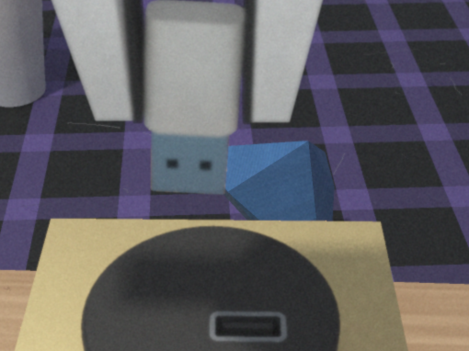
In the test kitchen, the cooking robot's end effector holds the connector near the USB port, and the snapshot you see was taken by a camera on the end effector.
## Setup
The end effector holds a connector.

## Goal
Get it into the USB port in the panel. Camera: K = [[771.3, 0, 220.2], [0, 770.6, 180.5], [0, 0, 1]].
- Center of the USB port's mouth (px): [247, 326]
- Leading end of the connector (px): [188, 185]
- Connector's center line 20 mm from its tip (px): [192, 77]
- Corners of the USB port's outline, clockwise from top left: [215, 315], [280, 316], [281, 337], [214, 336]
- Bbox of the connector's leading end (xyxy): [150, 175, 224, 195]
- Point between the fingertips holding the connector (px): [194, 104]
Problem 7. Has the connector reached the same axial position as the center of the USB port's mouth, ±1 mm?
No
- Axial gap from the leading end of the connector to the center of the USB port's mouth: 35.0 mm
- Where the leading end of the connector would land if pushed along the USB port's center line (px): [193, 324]
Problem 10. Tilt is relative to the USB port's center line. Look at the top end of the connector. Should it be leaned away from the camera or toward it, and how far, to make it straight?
Toward the camera, 4.0 degrees
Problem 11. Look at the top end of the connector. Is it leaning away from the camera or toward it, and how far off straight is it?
Away from the camera, 4.0 degrees
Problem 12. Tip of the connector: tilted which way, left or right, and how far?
3.3° to the left
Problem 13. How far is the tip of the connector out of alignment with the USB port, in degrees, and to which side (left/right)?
3.3 degrees, left
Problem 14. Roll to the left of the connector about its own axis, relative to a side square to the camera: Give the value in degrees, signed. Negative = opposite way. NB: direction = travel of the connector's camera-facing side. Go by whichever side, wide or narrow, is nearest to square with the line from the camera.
1.3
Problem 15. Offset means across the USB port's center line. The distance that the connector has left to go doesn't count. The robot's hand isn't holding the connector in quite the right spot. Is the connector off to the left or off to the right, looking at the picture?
It's off to the left.
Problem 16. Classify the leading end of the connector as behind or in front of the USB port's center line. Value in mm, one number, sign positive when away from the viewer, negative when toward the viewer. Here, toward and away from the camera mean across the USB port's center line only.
0.6
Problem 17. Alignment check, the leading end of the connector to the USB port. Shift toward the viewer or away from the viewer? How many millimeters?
0.6 mm toward
